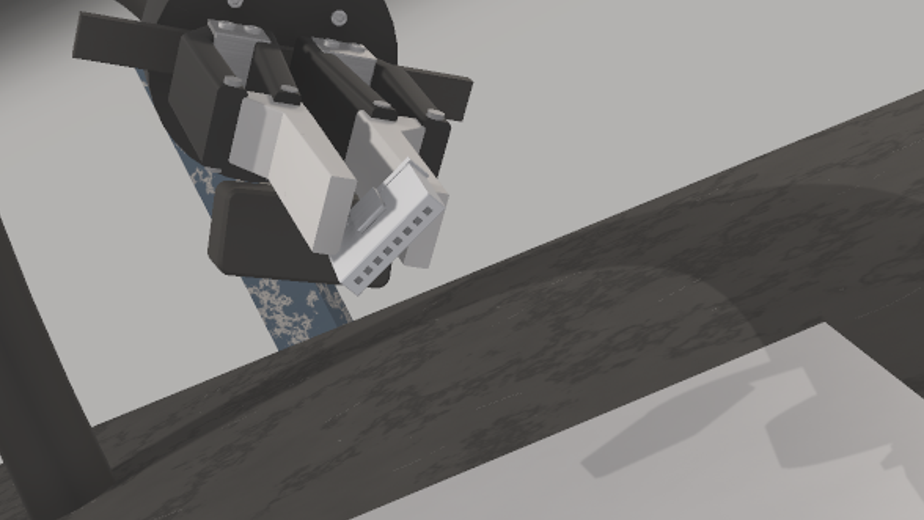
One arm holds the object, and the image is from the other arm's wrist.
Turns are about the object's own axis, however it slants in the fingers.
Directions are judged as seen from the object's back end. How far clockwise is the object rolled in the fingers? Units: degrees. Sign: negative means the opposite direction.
-29
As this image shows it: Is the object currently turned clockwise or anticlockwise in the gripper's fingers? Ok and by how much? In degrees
29° clockwise
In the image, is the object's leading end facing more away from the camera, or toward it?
toward
